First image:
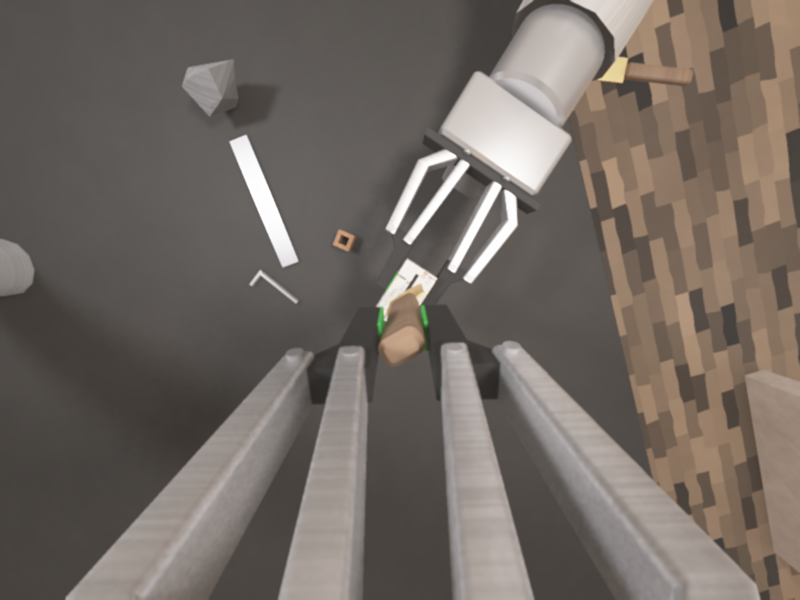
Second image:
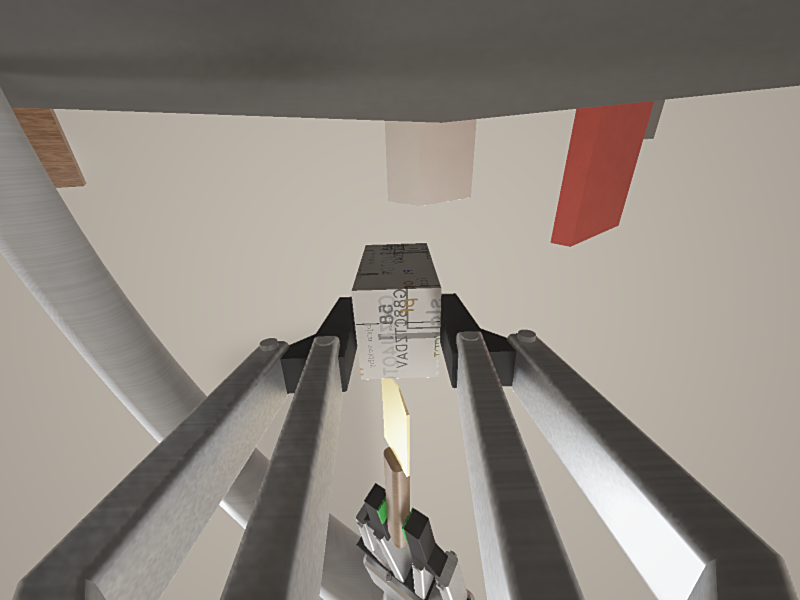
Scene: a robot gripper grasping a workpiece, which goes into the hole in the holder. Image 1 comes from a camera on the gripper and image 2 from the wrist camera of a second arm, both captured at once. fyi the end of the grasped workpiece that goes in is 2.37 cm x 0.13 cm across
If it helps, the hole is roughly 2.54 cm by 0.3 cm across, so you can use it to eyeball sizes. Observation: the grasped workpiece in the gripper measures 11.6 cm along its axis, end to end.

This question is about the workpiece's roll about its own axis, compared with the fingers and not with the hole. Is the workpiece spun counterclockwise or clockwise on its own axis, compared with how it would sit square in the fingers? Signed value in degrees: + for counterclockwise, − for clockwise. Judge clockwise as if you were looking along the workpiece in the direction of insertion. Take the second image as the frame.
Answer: 29
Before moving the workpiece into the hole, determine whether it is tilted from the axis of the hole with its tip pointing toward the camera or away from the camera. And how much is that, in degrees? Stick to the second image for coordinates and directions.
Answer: toward, 1°
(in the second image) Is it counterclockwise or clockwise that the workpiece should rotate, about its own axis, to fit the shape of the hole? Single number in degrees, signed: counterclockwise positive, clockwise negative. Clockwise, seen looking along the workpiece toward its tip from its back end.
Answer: 26
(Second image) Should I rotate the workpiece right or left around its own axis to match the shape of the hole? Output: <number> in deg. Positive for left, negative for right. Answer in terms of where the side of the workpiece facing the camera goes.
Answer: 26
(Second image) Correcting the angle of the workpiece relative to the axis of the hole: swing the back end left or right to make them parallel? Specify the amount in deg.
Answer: right, 1°
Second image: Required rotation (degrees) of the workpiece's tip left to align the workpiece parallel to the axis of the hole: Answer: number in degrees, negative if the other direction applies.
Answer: 1
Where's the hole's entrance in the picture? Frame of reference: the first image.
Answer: x=408, y=289
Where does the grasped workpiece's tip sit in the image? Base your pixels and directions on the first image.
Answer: x=406, y=291
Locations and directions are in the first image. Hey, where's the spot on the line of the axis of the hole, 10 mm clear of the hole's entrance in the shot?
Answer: x=408, y=291
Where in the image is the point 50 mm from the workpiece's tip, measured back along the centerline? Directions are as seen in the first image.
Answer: x=404, y=305
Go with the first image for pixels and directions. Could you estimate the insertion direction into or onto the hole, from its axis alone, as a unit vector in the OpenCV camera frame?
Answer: [0.01, -0.17, 0.98]
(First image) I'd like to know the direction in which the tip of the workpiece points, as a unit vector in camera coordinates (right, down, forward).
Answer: [0.03, -0.18, 0.98]
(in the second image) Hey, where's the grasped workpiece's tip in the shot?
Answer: x=394, y=381
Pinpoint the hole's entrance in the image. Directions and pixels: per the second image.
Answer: x=397, y=348
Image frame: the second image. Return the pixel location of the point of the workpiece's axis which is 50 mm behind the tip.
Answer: x=396, y=460
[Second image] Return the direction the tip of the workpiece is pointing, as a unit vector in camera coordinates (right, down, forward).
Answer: [-0.02, -0.89, -0.46]
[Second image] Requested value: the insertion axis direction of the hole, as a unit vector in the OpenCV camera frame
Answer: [-0.03, -0.90, -0.44]
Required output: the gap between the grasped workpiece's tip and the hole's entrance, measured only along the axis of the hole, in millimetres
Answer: 16.5 mm
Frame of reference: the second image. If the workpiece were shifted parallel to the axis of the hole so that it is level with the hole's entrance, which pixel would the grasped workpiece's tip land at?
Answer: x=392, y=347
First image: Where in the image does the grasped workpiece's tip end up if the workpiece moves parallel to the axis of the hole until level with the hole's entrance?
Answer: x=405, y=287
